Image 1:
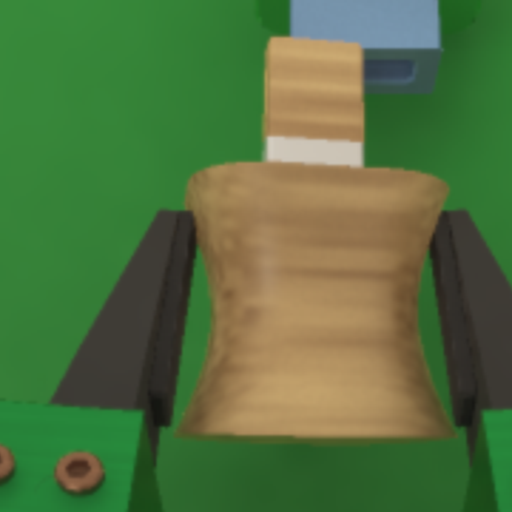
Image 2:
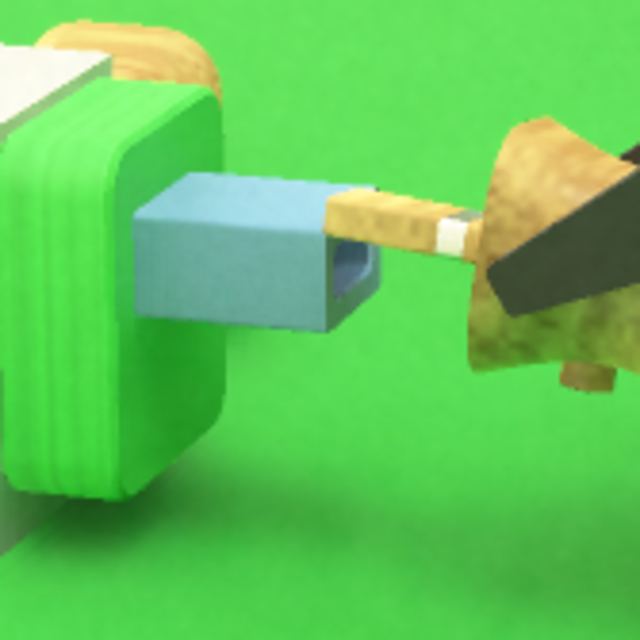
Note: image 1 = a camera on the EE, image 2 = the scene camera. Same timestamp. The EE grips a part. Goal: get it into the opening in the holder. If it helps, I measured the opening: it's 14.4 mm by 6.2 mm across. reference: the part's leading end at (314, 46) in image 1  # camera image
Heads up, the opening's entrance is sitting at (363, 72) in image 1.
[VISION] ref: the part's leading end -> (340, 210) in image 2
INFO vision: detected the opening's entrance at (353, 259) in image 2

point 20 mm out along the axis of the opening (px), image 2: (508, 273)
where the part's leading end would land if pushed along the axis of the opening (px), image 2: (334, 210)
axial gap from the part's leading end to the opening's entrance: 0.001 m
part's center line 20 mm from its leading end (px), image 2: (496, 241)
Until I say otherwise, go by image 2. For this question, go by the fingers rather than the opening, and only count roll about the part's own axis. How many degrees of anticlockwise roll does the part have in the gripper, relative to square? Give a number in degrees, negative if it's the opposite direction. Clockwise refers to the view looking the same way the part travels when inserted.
-10
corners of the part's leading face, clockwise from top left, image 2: (327, 196), (357, 188), (352, 224), (321, 233)
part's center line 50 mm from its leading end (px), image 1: (310, 418)
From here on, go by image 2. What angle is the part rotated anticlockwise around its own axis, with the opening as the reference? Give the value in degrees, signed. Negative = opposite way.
-10
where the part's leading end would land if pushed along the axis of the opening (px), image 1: (314, 42)
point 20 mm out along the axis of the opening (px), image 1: (367, 199)
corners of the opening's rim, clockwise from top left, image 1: (314, 61), (414, 61), (411, 82), (314, 82)
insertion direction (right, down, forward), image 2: [-0.97, -0.09, 0.24]
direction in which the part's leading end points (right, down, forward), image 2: [-0.96, -0.19, 0.21]
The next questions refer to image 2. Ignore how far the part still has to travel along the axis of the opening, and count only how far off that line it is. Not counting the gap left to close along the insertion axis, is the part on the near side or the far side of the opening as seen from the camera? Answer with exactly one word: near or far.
near
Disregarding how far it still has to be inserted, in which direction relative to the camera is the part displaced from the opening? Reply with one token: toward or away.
toward
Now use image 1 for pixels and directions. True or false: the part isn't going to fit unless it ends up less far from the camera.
False
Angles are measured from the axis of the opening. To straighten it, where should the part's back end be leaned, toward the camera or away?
It should be leaned toward the camera.
